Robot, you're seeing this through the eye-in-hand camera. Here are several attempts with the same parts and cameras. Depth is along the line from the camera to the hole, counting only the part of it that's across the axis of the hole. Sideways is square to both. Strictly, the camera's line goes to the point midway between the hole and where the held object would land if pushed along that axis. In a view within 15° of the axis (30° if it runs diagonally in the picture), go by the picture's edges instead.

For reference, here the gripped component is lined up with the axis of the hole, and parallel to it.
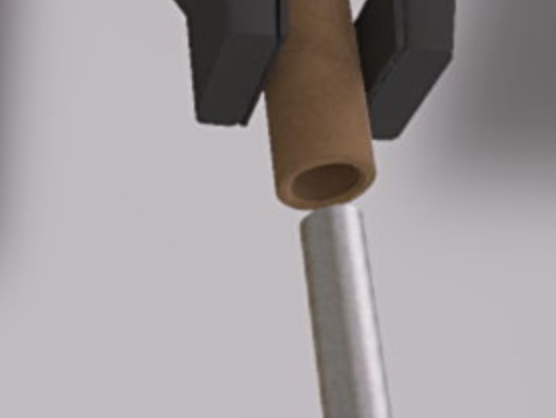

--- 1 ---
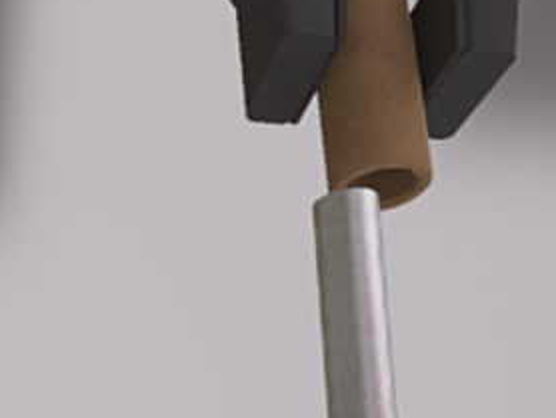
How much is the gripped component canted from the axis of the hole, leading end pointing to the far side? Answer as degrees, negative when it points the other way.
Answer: -4
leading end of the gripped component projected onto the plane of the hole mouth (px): (341, 174)

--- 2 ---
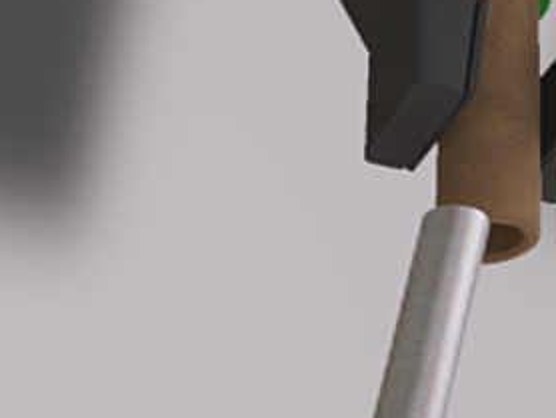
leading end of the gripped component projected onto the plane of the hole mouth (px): (455, 201)

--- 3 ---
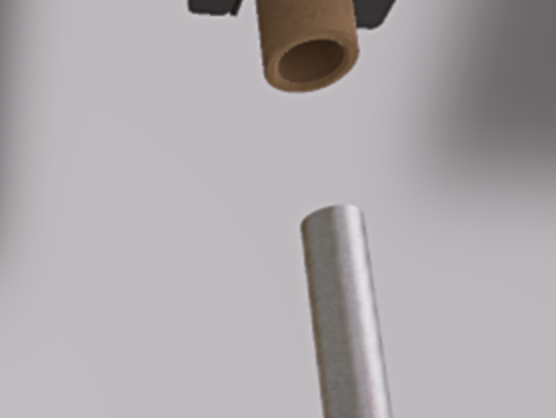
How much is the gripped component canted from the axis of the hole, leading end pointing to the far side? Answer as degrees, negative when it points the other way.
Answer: 0
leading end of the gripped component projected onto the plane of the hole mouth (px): (310, 62)

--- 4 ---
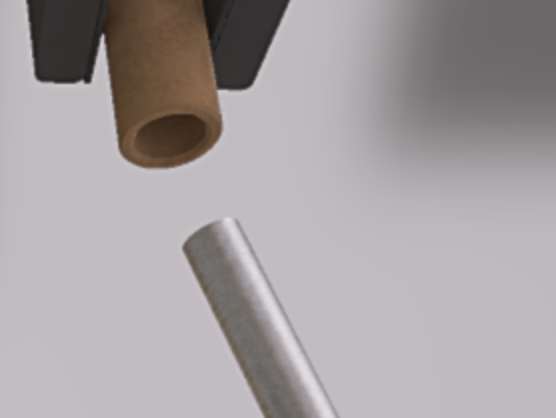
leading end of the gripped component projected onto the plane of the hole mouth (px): (203, 191)

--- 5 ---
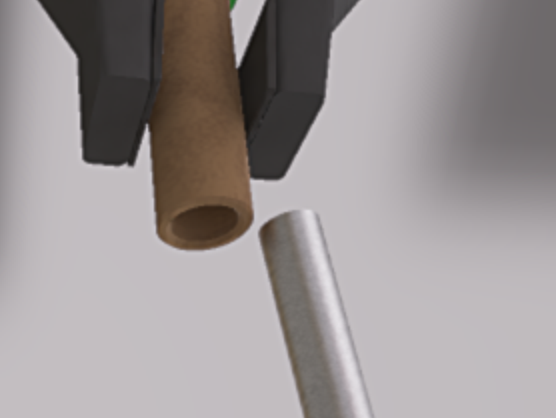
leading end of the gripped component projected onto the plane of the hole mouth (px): (287, 223)
